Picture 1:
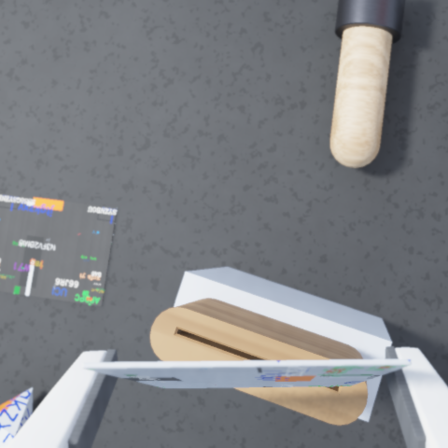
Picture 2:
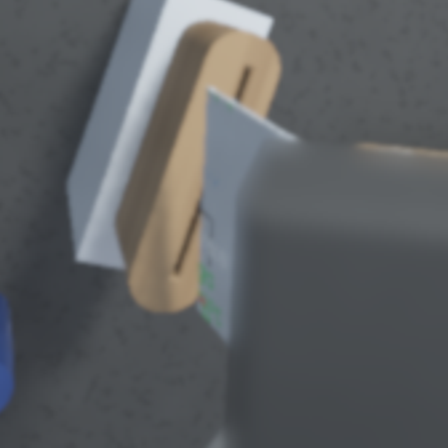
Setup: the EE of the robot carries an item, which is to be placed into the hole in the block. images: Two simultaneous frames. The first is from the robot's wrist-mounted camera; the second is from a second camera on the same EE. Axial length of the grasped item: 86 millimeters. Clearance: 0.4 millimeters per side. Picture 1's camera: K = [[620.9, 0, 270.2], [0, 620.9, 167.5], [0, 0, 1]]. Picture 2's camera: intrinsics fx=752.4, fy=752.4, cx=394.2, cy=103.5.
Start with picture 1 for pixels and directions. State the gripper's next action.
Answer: Tilt the item's tail end 7° left and 14° down in the image, pivoting on its leading end. Roll it 19° clockwise, as seen from its tail end. Shift the item 2.8 mm left and 4.9 mm up in the image. Then push it straight in.
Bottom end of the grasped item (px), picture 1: [257, 385]
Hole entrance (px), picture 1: [256, 359]
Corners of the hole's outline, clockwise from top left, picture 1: [179, 329], [337, 386], [335, 391], [178, 334]
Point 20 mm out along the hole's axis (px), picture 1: [245, 371]
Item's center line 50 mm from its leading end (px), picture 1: [252, 376]
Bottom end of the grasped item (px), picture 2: [203, 202]
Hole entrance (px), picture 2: [211, 172]
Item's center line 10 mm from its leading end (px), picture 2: [223, 219]
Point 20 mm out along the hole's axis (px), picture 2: [230, 195]
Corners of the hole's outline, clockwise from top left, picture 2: [245, 69], [251, 71], [179, 275], [172, 274]
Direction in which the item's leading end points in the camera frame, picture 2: [-0.61, -0.28, 0.74]
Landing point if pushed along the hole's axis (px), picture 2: [191, 184]
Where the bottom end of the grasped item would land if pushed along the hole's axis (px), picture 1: [264, 375]
